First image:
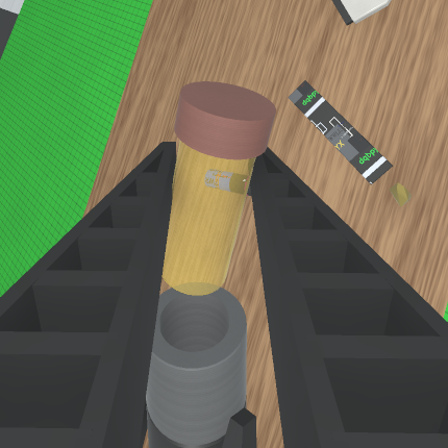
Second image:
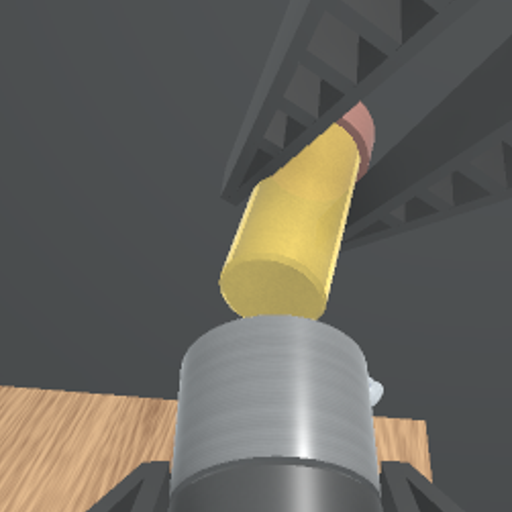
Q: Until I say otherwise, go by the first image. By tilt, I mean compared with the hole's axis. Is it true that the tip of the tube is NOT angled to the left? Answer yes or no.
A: no

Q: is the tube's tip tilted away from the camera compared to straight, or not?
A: yes

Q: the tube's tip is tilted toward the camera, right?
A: no
